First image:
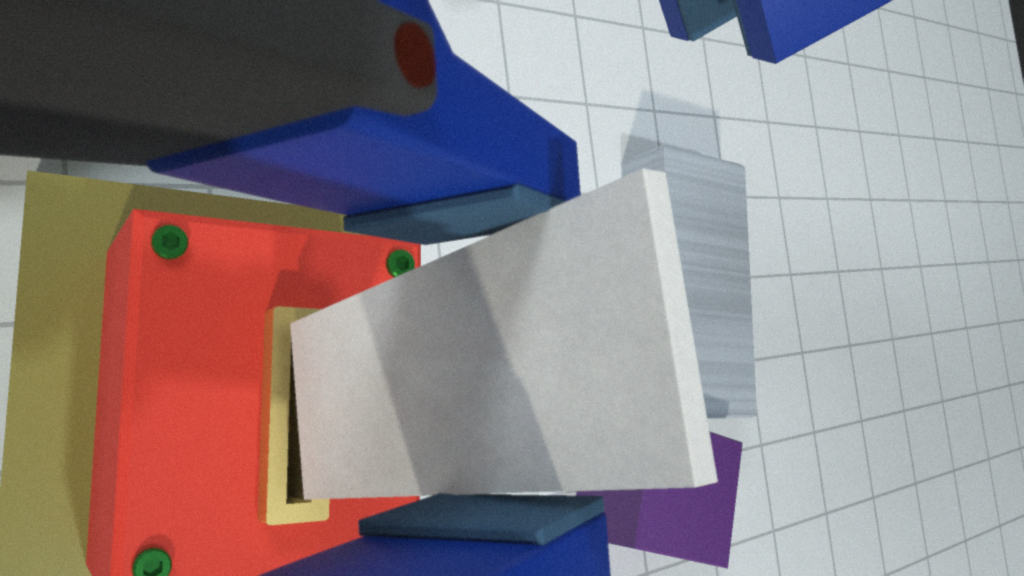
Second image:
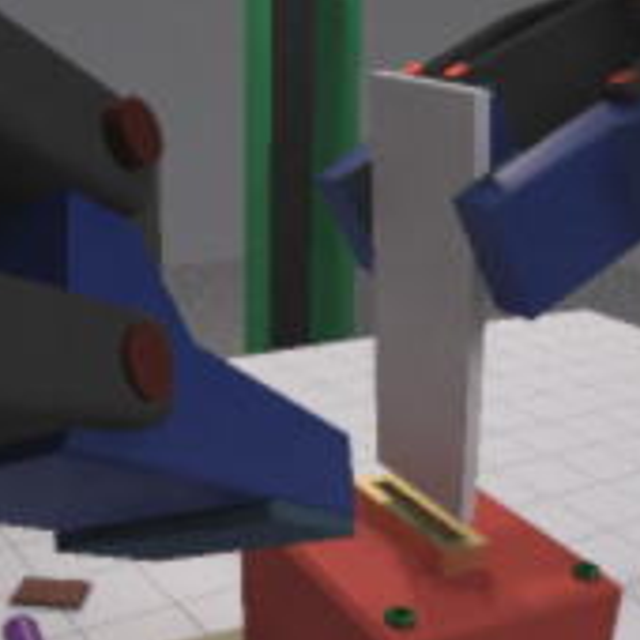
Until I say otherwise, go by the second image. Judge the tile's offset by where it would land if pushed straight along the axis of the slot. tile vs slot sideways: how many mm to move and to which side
0.9 mm, left

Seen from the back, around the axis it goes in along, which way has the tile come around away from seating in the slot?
Counterclockwise

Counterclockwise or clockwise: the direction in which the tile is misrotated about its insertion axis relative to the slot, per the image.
counterclockwise

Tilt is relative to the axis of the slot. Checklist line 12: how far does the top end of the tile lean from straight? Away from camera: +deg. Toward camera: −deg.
-8°

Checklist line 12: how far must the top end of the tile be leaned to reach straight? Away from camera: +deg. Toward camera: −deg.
8°

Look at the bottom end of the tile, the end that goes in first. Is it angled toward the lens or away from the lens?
away

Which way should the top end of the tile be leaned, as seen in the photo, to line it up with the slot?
Right
